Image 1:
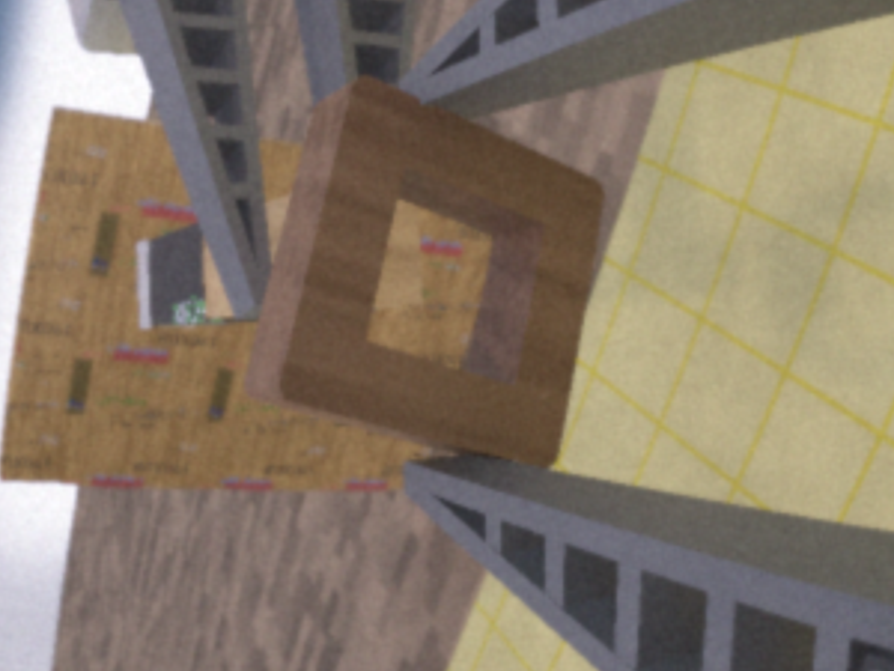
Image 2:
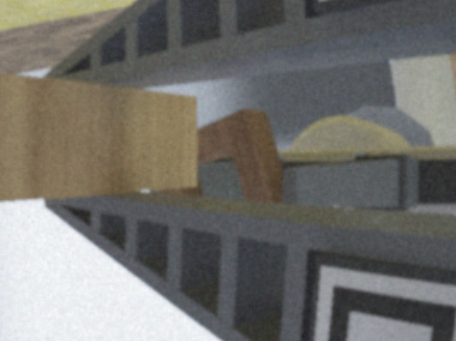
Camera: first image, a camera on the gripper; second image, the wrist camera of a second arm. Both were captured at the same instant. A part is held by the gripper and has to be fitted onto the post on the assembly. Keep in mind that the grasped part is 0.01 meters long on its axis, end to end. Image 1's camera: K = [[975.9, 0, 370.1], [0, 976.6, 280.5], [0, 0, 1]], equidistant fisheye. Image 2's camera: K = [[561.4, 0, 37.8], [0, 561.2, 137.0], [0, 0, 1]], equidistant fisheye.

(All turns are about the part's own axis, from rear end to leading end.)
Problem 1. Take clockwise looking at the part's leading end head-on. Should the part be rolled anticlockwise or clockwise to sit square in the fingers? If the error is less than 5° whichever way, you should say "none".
Clockwise
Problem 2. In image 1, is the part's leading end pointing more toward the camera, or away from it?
Away
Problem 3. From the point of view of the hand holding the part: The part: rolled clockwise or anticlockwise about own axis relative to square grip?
Clockwise
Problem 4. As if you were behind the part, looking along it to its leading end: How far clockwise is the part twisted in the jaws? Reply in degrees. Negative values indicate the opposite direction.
17
